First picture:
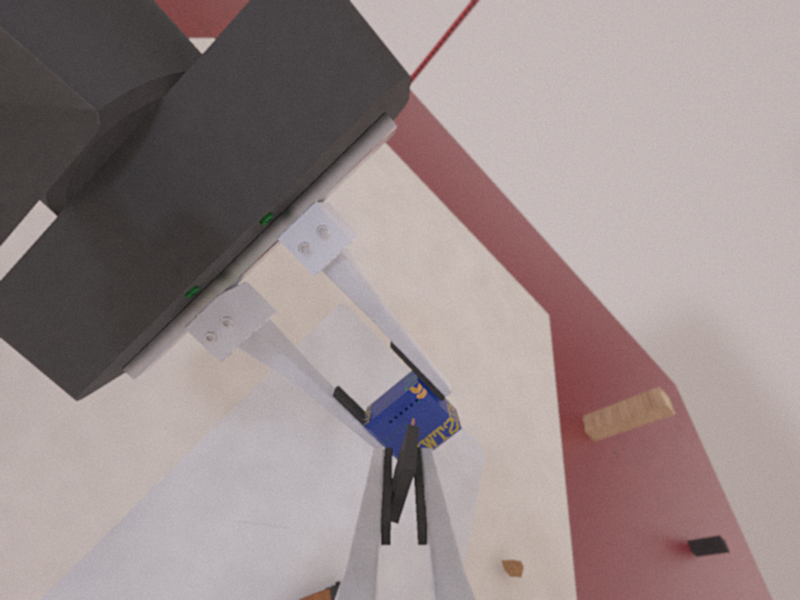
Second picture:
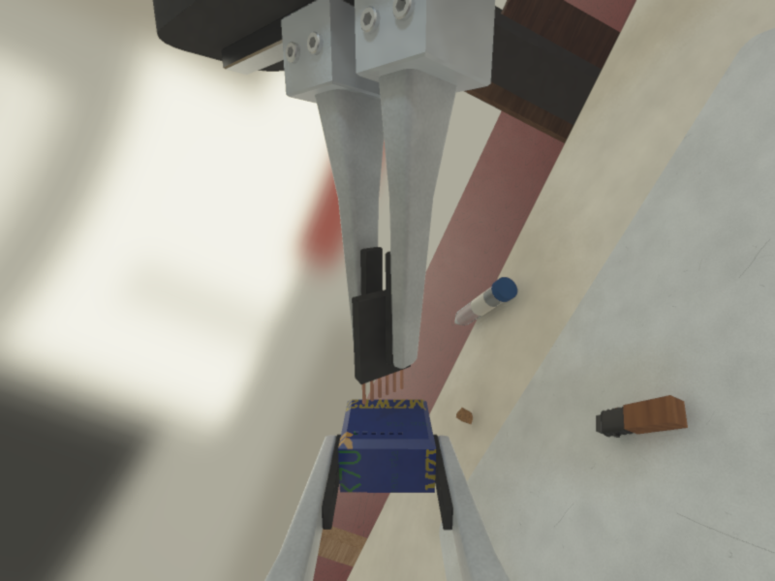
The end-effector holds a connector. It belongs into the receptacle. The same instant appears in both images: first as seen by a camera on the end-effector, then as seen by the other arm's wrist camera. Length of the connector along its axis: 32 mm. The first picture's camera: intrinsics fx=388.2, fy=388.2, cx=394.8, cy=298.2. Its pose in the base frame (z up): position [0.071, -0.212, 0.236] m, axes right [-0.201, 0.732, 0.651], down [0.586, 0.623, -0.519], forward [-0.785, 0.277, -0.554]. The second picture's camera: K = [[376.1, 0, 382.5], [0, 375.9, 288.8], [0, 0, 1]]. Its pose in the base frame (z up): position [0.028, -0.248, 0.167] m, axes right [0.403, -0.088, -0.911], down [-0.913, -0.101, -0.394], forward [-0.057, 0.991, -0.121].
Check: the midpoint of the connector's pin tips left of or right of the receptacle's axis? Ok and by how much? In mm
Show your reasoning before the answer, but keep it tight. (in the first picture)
Tip at [408, 436], receptacle at [403, 411]
Gap along the axis ≈ 9.7 mm
Pushed straight in, it lands at [407, 421]
Its miss has a component of 3.4 px right
Scale that way ≈ 2.75 px/mm
Offset = 3.4 / 2.75 = 1.2 mm
Answer: 1.2 mm right
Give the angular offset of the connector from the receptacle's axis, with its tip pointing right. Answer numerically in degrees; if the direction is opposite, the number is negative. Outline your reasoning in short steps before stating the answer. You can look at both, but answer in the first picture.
Tip at [408, 436]
30 mm back along its center line: [401, 491]
If it were straight, that would be at [410, 501]
The difference has a component of 9.4 px left
At about 3.78 px/mm, that's 9.4 / 3.78 = 2.5 mm
Its back end leans asin(2.5 / 30) = 5° that way, so its tip points right
Answer: +5
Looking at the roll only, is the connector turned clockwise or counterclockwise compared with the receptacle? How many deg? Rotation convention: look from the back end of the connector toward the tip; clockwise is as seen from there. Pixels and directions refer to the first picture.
32° counterclockwise
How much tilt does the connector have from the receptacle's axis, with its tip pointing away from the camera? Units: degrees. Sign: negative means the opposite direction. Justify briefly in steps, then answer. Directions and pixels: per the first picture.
If it were straight, the connector would be seen about 33° from end-on
It's seen about 27° from end-on
Its back end leans 33 - 27 = 6° towards the camera, so its tip points away from the camera
Answer: +6
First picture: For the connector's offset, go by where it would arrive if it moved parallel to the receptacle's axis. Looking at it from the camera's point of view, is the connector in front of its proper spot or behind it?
behind
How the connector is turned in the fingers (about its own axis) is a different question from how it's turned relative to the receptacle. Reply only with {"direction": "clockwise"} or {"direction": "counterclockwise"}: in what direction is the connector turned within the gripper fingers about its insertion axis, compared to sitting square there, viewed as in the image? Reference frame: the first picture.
{"direction": "clockwise"}
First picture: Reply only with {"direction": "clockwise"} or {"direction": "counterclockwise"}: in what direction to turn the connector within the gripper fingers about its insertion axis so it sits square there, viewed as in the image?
{"direction": "counterclockwise"}
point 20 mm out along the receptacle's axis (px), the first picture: [404, 444]
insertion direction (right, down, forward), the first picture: [0.01, -0.23, 0.97]
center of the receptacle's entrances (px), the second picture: [378, 433]
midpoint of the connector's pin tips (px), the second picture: [383, 395]
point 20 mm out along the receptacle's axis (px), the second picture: [377, 368]
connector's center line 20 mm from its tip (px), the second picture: [383, 334]
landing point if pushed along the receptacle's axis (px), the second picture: [383, 425]
